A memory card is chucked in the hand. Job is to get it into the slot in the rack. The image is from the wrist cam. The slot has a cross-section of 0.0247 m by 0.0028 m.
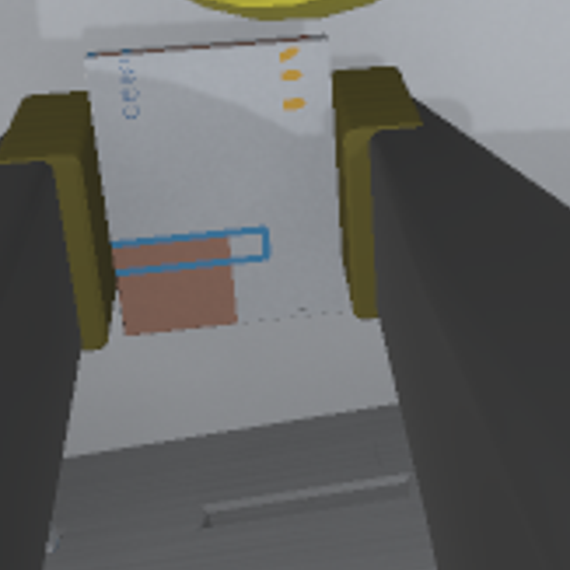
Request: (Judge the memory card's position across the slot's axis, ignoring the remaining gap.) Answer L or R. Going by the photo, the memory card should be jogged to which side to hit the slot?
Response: R
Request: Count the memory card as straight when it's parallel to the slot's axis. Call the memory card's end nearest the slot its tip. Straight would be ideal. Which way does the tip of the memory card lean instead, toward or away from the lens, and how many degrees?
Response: Away from the lens, 4°
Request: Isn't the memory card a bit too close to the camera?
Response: No
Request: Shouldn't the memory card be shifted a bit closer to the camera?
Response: Yes
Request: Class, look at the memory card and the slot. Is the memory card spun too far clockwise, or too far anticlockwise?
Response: anticlockwise
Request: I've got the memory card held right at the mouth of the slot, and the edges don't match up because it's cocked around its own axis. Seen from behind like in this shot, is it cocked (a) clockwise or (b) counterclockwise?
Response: b
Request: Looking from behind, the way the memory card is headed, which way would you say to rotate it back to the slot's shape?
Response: Clockwise.
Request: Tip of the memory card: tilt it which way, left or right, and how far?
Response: 10° to the right
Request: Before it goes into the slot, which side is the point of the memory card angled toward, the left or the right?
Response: It's angled toward the left.
